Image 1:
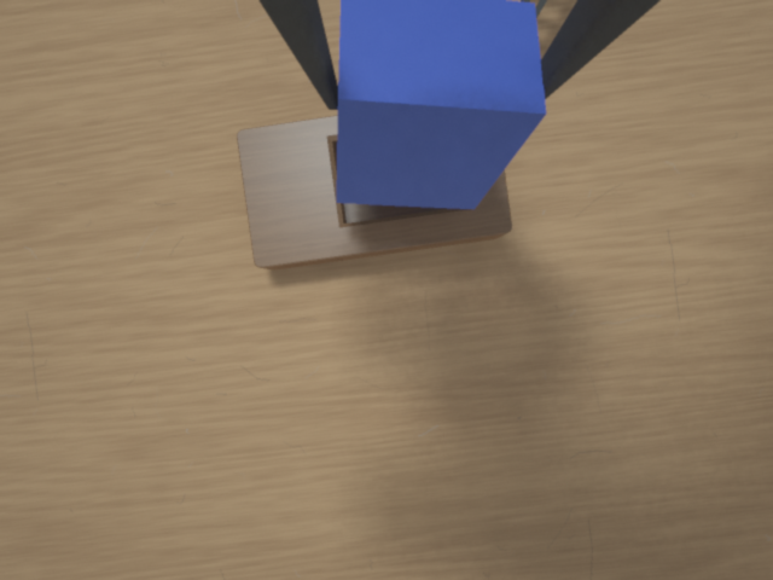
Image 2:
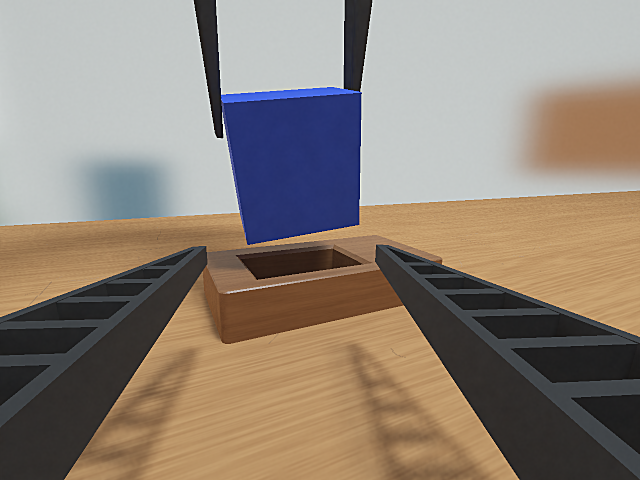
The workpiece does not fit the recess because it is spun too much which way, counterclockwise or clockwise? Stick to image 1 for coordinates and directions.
clockwise
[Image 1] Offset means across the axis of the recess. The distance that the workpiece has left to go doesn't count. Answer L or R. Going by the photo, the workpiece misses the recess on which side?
R
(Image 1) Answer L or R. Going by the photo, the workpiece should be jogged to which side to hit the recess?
L
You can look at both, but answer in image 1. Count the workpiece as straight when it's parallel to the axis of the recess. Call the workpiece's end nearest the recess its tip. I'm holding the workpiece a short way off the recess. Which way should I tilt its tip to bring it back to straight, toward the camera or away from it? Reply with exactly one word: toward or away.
away
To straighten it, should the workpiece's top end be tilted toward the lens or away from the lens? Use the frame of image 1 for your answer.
Toward the lens, 15 degrees.
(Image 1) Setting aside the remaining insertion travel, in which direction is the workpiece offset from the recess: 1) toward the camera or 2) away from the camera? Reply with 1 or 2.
1
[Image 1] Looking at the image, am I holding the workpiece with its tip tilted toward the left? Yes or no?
Yes
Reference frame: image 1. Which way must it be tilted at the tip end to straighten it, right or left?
right
